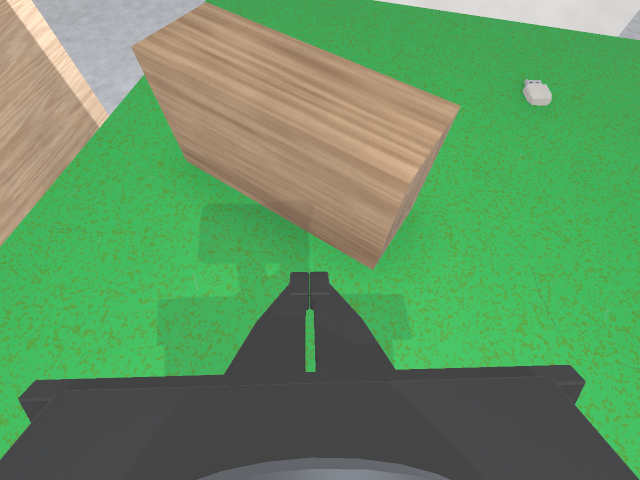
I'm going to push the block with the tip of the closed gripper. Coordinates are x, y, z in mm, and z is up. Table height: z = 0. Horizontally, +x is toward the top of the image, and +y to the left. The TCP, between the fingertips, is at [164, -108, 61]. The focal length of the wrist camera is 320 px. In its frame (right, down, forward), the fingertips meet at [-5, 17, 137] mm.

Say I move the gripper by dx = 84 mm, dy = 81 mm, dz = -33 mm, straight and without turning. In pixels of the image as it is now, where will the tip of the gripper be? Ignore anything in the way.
[184, 174]

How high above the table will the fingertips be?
28 mm

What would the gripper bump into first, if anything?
Nothing
